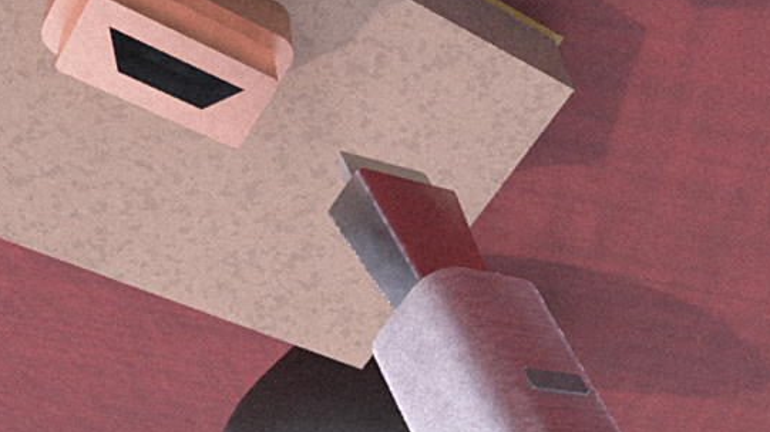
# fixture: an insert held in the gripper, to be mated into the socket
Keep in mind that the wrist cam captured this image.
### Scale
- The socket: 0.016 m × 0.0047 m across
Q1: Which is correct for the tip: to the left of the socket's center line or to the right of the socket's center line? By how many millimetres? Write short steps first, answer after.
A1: Tip at (376, 170), socket at (169, 75)
Gap along the axis ≈ 2.4 mm
Pushed straight in, it lands at (374, 160)
Its miss has a component of 198.0 px to the right
Scale that way ≈ 8.77 px/mm
Offset = 198.0 / 8.77 = 22.6 mm
Answer: right, 22.6 mm
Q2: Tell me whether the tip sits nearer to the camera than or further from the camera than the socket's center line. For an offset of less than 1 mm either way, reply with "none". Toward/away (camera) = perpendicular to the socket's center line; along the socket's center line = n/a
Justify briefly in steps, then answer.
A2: Tip at (376, 170), socket at (169, 75)
Gap along the axis ≈ 2.4 mm
Pushed straight in, it lands at (374, 160)
Its miss has a component of 89.9 px further from the camera
Scale that way ≈ 7.37 px/mm
Offset = 89.9 / 7.37 = 12.2 mm
Answer: further
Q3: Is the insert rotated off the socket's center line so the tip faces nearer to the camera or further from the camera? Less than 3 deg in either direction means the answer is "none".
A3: nearer
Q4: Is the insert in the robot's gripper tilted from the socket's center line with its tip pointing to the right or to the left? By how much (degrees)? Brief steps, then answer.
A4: Tip at (376, 170)
30 mm back along its center line: (473, 353)
If it were straight, that would be at (402, 331)
The difference has a component of 73.6 px to the right
At about 9.35 px/mm, that's 73.6 / 9.35 = 7.9 mm
Its rear end leans asin(7.9 / 30) = 15° that way, so its tip points to the left
Answer: left, 15 deg
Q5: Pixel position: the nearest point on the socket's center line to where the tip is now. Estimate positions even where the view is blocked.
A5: (169, 86)
